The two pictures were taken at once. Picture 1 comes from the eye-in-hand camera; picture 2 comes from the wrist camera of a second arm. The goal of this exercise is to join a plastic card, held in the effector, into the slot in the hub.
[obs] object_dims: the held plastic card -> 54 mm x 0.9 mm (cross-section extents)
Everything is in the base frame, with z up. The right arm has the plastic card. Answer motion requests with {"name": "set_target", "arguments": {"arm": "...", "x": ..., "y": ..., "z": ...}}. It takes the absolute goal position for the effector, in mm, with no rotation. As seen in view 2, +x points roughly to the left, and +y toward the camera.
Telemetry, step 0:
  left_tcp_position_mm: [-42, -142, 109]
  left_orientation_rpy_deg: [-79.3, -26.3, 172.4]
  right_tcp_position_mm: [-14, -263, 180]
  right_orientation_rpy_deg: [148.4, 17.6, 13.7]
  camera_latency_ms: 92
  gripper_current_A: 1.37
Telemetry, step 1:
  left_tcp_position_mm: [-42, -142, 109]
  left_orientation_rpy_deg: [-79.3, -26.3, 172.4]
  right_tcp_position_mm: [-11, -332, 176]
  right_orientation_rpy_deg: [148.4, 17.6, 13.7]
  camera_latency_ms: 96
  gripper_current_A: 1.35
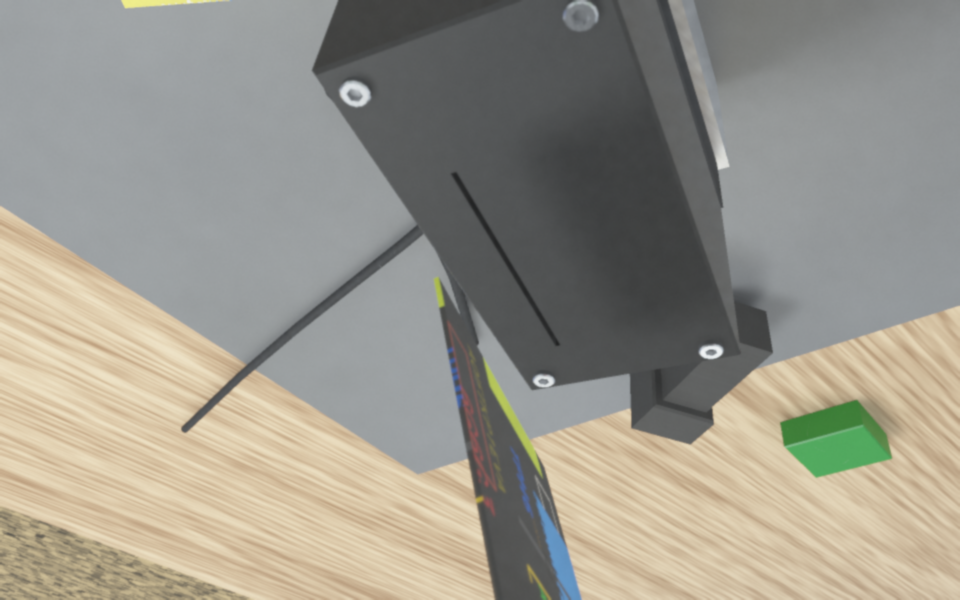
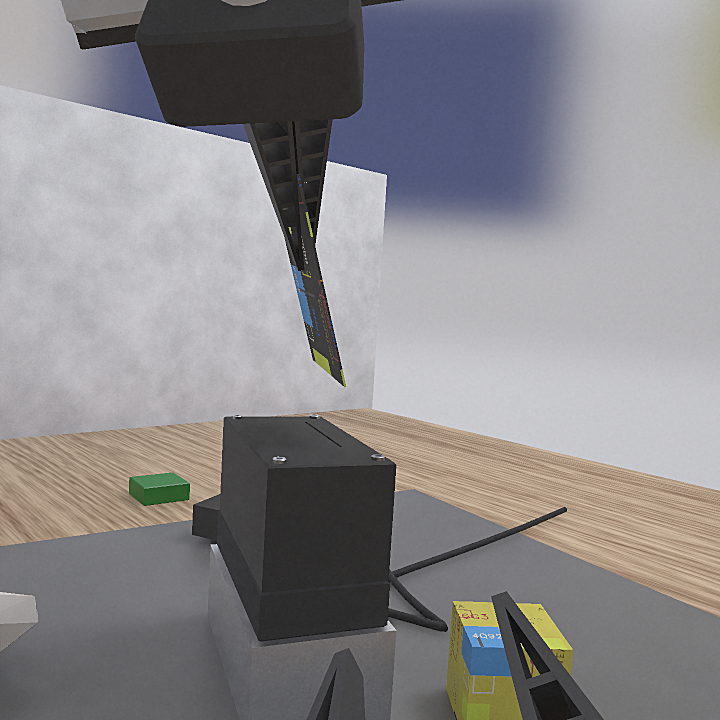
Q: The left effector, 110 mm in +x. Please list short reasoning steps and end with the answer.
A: Now at [-42, -142, 109]
Move by [110, 0, 0]
x: -42 + 110 = 68
y: -142 + 0 = -142
z: 109 + 0 = 109
Answer: {"name": "set_target", "arguments": {"arm": "left", "x": 68, "y": -142, "z": 109}}

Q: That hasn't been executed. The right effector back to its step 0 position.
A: {"name": "set_target", "arguments": {"arm": "right", "x": -14, "y": -263, "z": 180}}
